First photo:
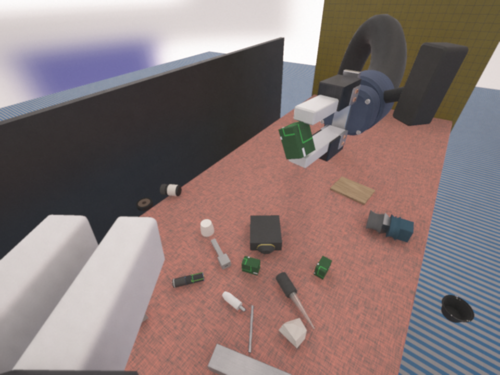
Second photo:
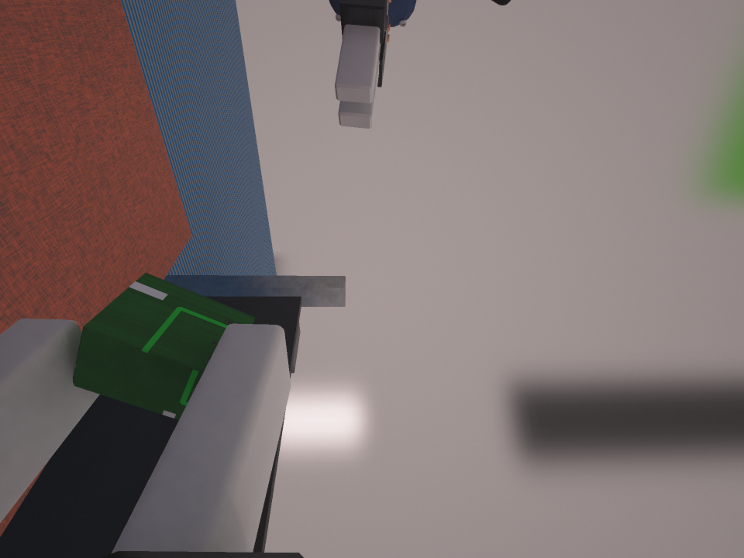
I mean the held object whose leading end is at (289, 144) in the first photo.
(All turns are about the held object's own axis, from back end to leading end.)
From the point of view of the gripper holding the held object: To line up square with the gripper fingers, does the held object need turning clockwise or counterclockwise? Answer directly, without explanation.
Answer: counterclockwise
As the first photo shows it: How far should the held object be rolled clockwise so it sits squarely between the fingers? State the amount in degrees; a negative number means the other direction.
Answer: 26
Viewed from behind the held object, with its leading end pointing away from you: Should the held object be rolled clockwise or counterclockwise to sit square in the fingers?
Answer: counterclockwise
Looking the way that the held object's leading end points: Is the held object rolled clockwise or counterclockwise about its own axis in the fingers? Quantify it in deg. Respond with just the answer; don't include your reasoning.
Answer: clockwise, 26 deg
